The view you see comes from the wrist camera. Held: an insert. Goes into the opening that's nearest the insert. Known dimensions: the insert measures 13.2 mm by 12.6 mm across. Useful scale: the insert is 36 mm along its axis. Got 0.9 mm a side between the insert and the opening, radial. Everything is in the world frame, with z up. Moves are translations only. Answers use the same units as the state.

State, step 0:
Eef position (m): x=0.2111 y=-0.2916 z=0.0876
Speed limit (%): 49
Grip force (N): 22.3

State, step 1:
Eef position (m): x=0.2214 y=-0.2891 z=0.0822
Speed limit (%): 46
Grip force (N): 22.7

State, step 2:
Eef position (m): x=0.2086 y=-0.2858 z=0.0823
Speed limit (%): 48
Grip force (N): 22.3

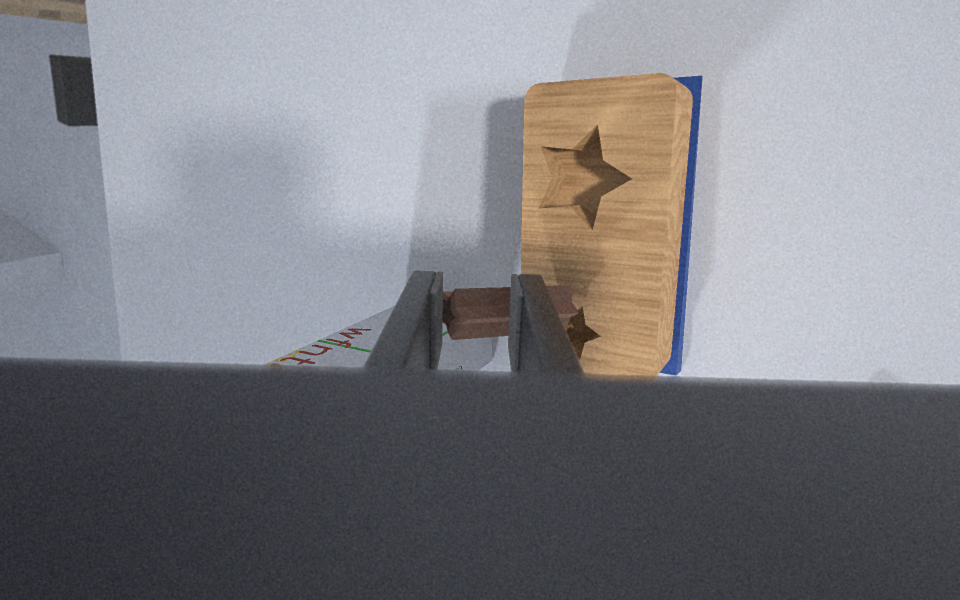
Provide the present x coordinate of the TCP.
0.2086 m
